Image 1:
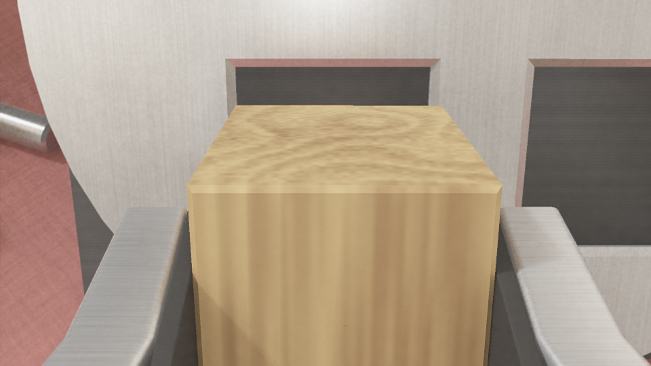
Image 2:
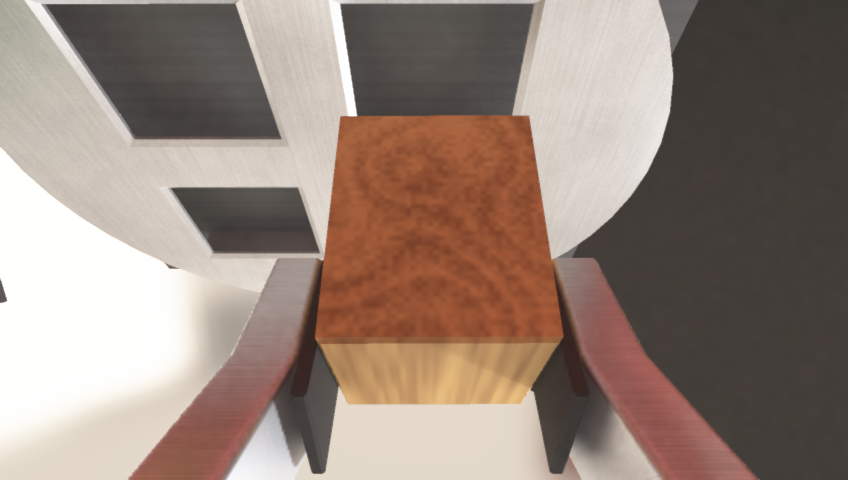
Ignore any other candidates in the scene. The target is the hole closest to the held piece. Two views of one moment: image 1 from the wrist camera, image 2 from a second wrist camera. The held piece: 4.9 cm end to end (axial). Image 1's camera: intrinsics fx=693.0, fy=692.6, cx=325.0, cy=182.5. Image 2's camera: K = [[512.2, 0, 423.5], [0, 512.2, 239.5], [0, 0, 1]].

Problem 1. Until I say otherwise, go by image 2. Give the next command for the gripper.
It's lined up and straight, so push it straight in.
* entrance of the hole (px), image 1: (332, 162)
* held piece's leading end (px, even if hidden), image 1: (338, 201)
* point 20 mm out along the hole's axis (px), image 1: (333, 189)
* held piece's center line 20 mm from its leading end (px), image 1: (339, 241)
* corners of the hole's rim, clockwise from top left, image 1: (234, 67), (431, 67), (422, 249), (241, 248)
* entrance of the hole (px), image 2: (435, 84)
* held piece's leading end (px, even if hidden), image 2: (433, 173)
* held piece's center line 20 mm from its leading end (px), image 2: (434, 246)
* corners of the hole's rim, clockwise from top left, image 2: (338, 6), (535, 6), (507, 142), (359, 142)
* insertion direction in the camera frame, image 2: [0.00, -0.85, 0.53]
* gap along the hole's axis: 29.4 mm
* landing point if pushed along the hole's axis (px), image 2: (432, 86)
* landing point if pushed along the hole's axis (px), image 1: (336, 159)
